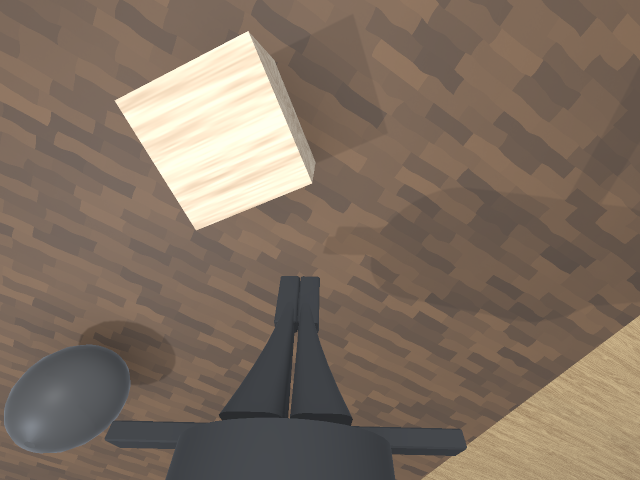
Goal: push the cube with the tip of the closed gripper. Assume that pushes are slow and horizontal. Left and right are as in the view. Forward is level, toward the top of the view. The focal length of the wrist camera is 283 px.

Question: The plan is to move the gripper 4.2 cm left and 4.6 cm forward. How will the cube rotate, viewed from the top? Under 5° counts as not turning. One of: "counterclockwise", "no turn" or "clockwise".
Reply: clockwise

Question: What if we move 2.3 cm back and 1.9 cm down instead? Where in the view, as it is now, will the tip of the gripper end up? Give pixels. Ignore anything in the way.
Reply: (303, 296)

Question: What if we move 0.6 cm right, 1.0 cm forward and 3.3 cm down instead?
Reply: (314, 240)
